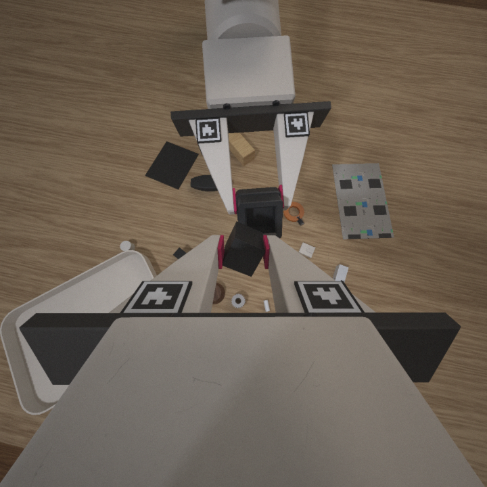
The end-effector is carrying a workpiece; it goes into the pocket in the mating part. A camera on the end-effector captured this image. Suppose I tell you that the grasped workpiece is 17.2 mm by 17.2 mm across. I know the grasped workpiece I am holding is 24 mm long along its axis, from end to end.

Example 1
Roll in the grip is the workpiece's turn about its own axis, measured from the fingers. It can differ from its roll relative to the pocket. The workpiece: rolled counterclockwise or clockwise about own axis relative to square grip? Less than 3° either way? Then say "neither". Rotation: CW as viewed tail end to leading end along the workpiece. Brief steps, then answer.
Across its leading end, its midline runs from [230, 233] to [256, 244]
Square in the fingers, that would run from [229, 238] to [257, 239]
So it's rolled about 25° clockwise
Answer: clockwise
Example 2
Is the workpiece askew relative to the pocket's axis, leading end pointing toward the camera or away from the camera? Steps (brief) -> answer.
If it were straight, the workpiece would be seen about 30° from end-on
It's seen about 24° from end-on
Its tail end leans 30 - 24 = 6° toward the camera, so its leading end points away from the camera
Answer: away
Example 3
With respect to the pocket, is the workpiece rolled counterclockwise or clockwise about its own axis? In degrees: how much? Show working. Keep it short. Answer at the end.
Across its leading end, its midline runs from [230, 233] to [256, 244]
Matched to the pocket, that would run from [229, 239] to [257, 238]
So it's rolled about 28° clockwise
Answer: clockwise, 28°
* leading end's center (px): [243, 238]
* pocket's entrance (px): [261, 222]
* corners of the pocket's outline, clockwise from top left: [246, 209], [275, 207], [275, 233], [247, 235]
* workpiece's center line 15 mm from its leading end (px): [243, 250]
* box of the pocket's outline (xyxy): [246, 207, 275, 235]
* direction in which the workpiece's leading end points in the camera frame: [-0.01, -0.44, 0.90]
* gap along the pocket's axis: 17.4 mm
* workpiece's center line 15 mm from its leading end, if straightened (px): [245, 252]
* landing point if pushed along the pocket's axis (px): [242, 226]
